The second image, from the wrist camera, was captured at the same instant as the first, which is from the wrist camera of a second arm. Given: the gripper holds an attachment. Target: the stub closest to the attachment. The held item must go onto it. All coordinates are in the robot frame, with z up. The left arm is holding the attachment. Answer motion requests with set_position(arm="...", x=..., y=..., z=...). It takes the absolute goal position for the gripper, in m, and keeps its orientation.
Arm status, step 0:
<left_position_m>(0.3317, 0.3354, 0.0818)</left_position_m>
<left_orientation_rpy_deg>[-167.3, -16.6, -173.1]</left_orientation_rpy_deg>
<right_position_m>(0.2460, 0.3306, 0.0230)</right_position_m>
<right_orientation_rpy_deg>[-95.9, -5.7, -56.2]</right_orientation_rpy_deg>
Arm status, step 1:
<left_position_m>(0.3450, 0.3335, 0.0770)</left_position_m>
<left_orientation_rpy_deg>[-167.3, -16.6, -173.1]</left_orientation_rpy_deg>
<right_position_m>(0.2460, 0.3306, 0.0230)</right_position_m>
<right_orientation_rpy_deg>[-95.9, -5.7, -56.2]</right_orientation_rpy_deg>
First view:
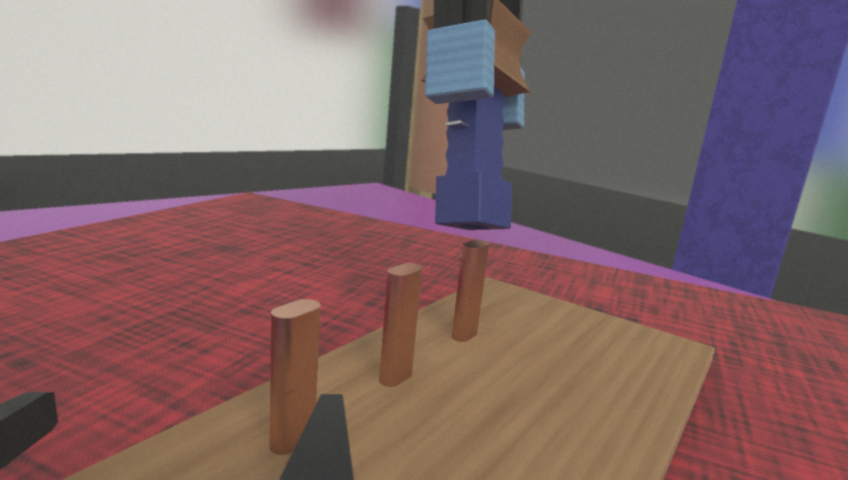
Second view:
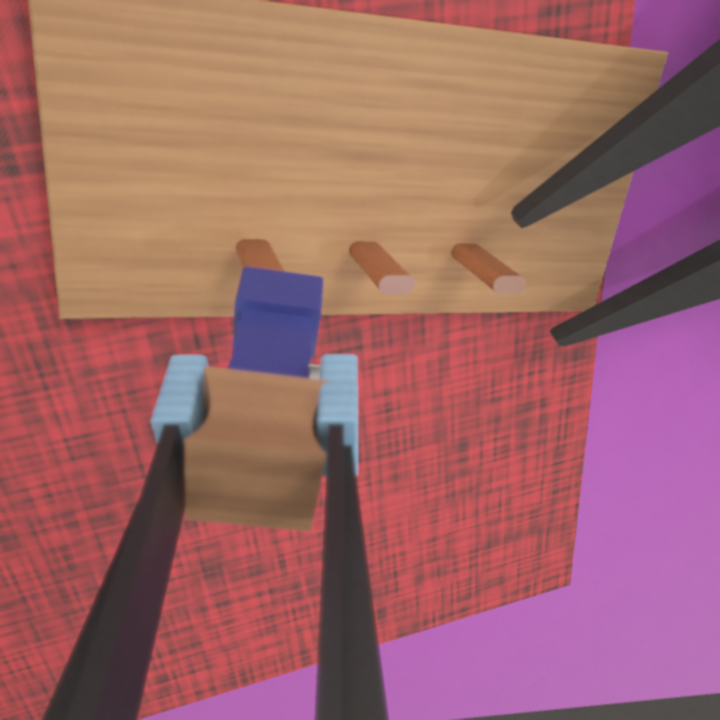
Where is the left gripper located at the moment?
(0.3450, 0.3335, 0.0770)
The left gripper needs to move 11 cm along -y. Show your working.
Now at (0.3450, 0.3335, 0.0770)
Move by (0.0000, -0.1100, 0.0000)
x: 0.3450 + 0.0000 = 0.3450
y: 0.3335 - 0.1100 = 0.2235
z: 0.0770 + 0.0000 = 0.0770
So: set_position(arm="left", x=0.3450, y=0.2235, z=0.0770)
